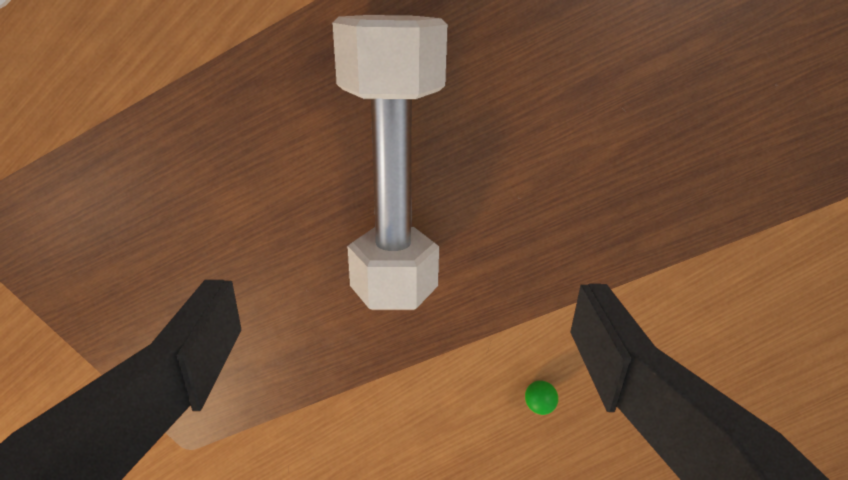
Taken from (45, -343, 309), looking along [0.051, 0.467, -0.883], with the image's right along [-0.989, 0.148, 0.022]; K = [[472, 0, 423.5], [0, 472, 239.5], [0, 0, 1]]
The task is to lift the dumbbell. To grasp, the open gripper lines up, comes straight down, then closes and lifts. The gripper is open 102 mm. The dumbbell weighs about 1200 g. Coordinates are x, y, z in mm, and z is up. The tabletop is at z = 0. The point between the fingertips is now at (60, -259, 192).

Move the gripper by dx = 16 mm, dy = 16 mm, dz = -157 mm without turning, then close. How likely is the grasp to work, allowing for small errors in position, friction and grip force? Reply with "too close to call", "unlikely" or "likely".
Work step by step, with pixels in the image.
Open fingertips: (305, 178) and (471, 181)
Their height above the table: 35 mm
Way in: clear.
The fingers overlap it by 4 mm from their tips.
They meet a corner or a slope.
That's too steep for friction to hold.
Answer: unlikely
